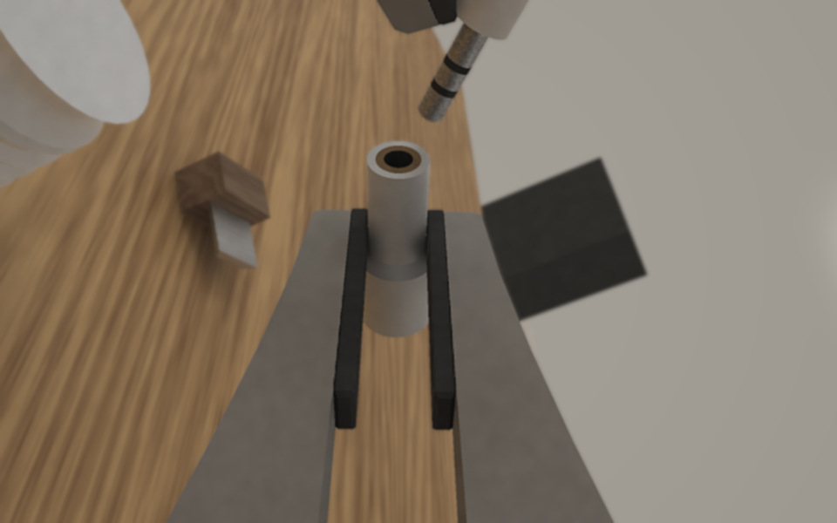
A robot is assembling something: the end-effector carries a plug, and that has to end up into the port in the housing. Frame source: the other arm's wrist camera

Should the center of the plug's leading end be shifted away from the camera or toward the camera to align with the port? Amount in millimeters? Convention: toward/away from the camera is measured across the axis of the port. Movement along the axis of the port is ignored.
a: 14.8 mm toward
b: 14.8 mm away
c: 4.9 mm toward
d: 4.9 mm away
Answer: c
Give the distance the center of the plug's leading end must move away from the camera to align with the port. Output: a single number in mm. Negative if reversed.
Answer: -4.9
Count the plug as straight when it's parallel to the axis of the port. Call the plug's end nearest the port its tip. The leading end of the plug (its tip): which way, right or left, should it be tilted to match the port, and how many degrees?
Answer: Right, 24°
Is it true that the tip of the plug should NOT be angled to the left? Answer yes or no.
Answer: yes
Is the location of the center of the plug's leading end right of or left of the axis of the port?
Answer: Right
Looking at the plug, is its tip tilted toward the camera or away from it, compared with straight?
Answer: toward
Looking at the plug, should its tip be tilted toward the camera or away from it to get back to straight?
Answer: away
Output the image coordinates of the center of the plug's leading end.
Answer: [428, 116]
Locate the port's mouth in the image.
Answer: [398, 159]
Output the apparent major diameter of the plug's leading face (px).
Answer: 19
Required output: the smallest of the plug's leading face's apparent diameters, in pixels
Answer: 8
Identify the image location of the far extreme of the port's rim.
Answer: [398, 150]
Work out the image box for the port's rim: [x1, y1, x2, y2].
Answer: [383, 150, 413, 168]
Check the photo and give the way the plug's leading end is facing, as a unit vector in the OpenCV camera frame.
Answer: [-0.43, 0.69, 0.58]
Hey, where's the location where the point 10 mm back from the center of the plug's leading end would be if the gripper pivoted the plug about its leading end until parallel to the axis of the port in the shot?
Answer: [431, 45]
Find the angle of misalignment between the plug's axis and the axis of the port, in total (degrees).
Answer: 24
